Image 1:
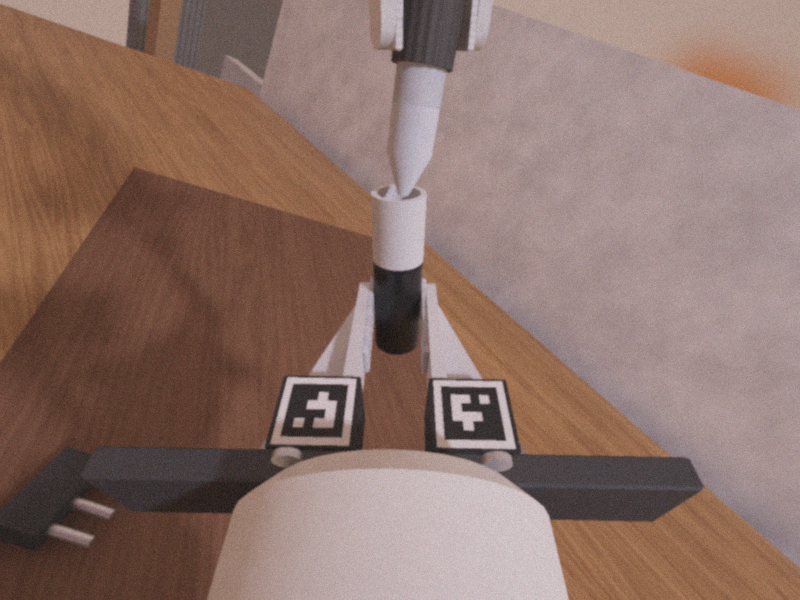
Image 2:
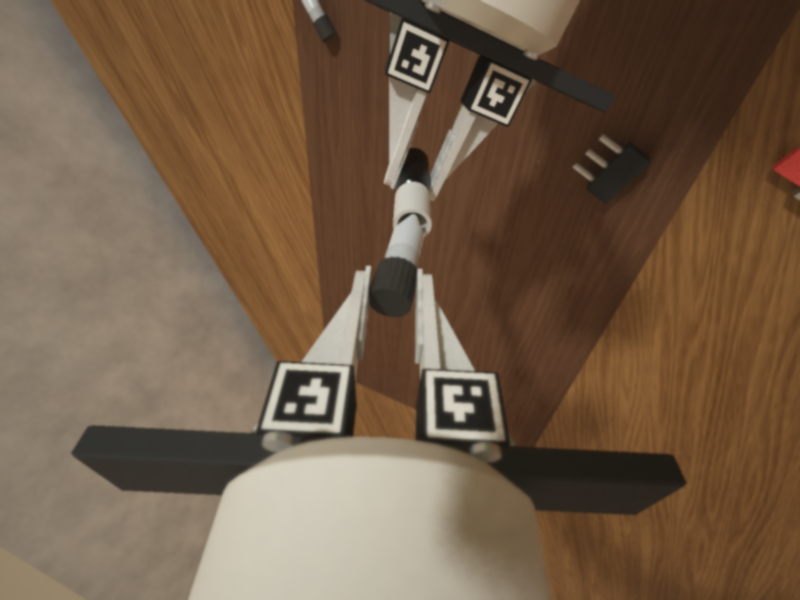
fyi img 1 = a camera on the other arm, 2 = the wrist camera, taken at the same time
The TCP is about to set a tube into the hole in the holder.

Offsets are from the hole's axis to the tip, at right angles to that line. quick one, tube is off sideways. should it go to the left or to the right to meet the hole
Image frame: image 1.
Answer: to the left

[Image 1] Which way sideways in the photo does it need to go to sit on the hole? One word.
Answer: left

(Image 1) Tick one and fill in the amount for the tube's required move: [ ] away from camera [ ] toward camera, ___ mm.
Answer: Away from camera, 3.8 mm

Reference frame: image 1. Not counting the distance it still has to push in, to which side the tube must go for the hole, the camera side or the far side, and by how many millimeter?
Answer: To the far side, 3.8 mm.

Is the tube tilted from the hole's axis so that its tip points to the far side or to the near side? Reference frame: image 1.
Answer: near side

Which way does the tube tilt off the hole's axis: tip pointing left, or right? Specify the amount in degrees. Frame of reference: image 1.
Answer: left, 8°

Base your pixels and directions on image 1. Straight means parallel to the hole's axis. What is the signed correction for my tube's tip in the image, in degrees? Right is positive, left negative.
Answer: 8°
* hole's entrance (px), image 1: (398, 192)
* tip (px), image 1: (402, 194)
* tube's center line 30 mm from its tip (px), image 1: (424, 50)
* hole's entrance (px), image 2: (412, 225)
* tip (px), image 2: (413, 217)
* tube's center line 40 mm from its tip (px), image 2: (389, 303)
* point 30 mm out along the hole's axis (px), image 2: (411, 281)
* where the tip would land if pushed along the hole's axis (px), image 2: (413, 216)
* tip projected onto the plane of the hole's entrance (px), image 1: (402, 197)
